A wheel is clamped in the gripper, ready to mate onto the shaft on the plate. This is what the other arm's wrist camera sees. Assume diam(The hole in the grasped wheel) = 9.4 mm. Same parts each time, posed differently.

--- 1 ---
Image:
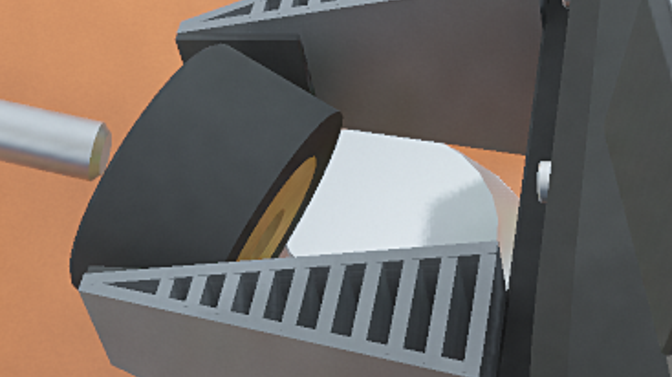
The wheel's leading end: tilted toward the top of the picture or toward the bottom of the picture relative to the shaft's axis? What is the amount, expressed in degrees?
Up, 19°
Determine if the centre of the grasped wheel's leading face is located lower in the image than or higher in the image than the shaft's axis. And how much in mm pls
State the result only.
0 mm
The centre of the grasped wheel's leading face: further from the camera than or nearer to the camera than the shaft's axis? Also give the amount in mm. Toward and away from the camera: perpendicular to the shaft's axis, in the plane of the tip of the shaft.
0 mm
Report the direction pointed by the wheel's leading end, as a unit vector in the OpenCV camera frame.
[-0.84, -0.49, 0.25]

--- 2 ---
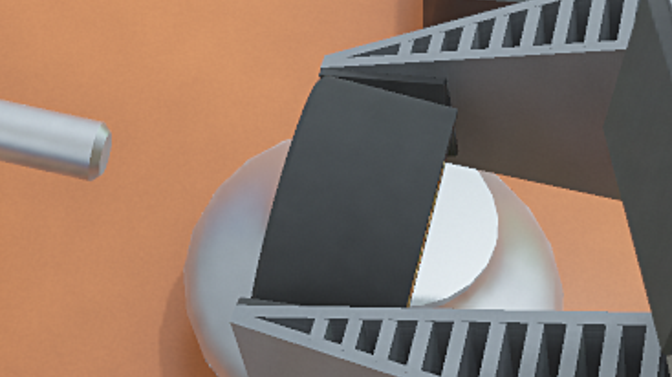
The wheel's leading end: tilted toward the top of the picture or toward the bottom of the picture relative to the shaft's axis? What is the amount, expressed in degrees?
Up, 3°
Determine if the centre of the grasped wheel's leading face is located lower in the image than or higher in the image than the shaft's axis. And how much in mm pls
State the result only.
Lower, 3 mm
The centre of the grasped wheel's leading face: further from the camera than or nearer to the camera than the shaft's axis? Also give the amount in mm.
Further, 2 mm
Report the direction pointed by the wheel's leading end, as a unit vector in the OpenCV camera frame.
[-0.96, -0.24, 0.17]
